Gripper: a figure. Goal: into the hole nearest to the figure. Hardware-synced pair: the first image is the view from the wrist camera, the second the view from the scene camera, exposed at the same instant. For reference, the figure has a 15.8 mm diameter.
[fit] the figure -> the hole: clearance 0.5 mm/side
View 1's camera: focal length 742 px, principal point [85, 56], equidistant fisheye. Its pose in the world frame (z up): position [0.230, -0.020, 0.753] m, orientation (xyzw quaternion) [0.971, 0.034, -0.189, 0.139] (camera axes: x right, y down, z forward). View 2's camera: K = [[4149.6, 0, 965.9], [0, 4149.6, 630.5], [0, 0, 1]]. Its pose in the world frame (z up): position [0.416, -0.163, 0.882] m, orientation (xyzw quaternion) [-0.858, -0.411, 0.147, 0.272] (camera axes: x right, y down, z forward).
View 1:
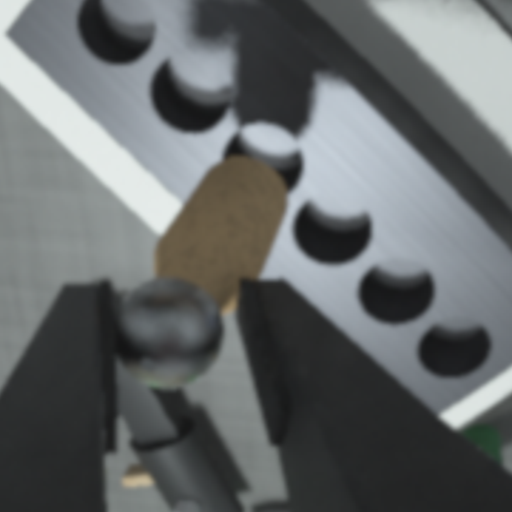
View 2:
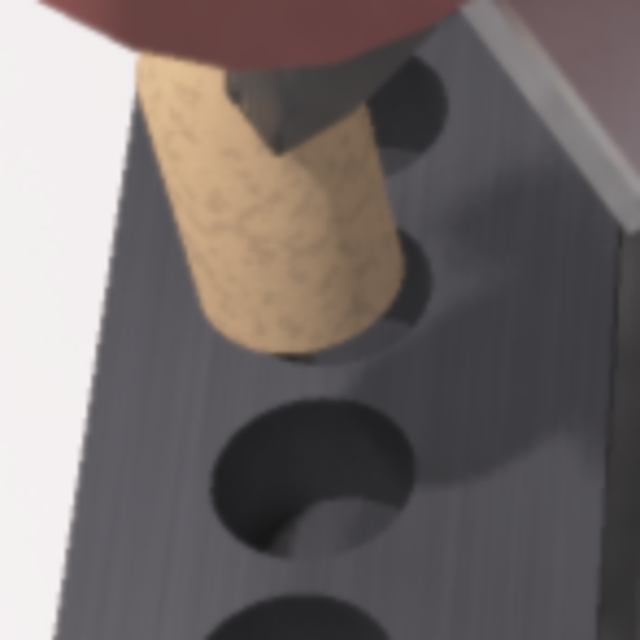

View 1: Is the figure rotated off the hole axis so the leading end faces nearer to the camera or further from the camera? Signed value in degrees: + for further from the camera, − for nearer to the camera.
-1
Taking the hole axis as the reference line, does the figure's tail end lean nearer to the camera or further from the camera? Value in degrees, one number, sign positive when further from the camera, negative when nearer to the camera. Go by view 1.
+1
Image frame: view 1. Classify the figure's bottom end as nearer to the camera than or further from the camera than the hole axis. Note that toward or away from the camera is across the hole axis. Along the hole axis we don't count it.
Nearer
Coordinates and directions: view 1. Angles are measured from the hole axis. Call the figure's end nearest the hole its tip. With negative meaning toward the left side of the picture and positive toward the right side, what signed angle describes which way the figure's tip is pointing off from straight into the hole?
+2°
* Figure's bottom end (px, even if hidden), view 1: [243, 197]
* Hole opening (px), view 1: [262, 163]
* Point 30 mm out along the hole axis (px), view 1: [232, 234]
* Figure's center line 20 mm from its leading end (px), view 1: [212, 254]
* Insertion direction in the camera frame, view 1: [0.38, -0.26, 0.89]
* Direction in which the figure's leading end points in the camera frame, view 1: [0.41, -0.26, 0.87]
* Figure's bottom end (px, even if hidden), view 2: [302, 280]
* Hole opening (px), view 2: [313, 477]
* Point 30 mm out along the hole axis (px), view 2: [251, 233]
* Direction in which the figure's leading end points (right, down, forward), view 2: [0.06, 0.61, 0.79]
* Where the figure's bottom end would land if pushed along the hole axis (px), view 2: [345, 459]
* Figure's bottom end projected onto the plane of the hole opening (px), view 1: [264, 149]
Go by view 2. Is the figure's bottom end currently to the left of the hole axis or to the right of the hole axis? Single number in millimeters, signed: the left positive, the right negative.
-2.9
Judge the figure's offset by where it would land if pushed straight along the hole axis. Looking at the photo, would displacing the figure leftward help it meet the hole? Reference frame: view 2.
Yes
